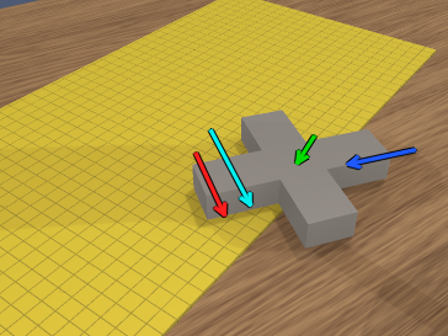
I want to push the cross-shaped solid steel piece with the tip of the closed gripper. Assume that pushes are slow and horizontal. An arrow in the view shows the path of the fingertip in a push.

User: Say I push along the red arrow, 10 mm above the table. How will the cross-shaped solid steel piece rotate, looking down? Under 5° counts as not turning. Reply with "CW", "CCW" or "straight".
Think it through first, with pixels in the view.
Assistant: The push goes from (196, 153) to (224, 214).
In the view, it goes mostly down.
The center of mass is at (292, 171).
The push's line passes left of the center of mass.
Pushing down, left of the center of mass, turns it counterclockwise.
Answer: CCW
